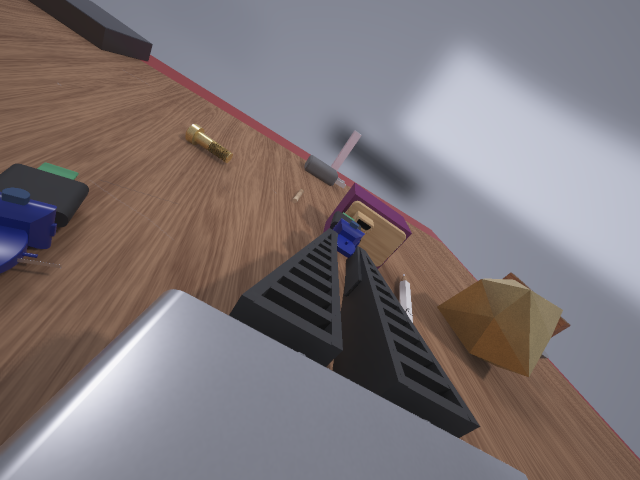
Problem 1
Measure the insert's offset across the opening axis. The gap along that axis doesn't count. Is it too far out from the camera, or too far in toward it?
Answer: Too far in toward the camera, 7.0 mm.

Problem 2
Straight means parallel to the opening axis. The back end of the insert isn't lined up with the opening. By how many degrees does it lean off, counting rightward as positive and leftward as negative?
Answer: -1.9°

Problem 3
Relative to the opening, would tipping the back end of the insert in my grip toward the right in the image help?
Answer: Yes

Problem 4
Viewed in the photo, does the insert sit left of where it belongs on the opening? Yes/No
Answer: Yes

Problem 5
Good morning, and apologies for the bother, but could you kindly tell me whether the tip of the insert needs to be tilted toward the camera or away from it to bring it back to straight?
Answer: Toward

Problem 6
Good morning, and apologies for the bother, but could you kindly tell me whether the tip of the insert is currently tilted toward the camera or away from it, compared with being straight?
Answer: Away
